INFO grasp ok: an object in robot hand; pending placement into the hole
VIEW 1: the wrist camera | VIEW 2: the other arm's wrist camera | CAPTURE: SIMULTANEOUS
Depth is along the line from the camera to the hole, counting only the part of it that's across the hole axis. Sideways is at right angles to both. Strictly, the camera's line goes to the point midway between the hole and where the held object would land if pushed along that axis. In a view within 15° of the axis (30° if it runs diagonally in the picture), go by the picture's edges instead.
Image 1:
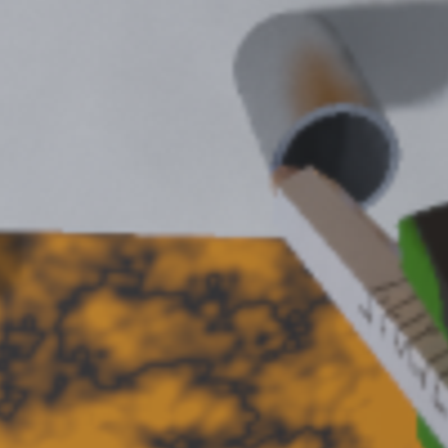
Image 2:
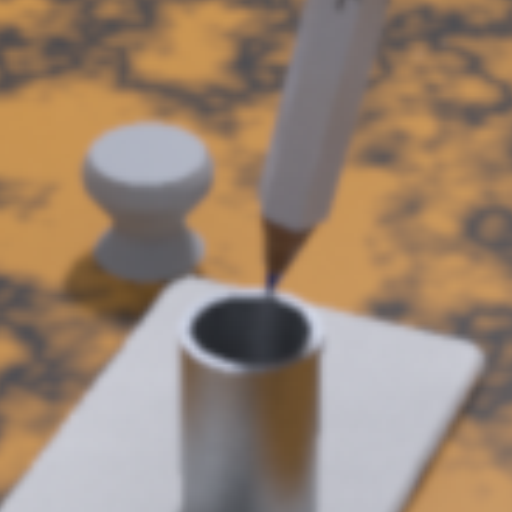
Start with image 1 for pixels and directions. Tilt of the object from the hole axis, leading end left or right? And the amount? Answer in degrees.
left, 9°
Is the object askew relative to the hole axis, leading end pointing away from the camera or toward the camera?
away
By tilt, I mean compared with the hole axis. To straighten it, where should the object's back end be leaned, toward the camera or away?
It should be leaned away from the camera.
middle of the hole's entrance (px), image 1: (336, 163)
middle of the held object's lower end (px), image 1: (273, 168)
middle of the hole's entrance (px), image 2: (250, 329)
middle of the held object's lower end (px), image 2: (269, 289)
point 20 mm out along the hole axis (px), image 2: (251, 195)
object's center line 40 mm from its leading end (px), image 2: (336, 44)
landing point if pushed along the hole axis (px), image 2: (269, 291)
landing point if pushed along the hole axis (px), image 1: (273, 167)
